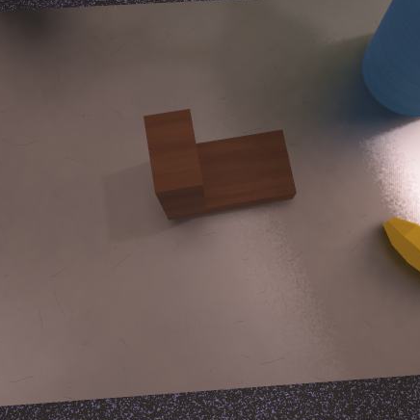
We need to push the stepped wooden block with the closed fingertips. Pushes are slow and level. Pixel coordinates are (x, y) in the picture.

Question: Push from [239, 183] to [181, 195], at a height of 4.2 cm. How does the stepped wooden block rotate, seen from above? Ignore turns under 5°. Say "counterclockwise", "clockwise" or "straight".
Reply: clockwise

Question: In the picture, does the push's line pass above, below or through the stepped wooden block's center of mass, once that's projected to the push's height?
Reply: Below it

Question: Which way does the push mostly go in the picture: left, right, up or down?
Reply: left
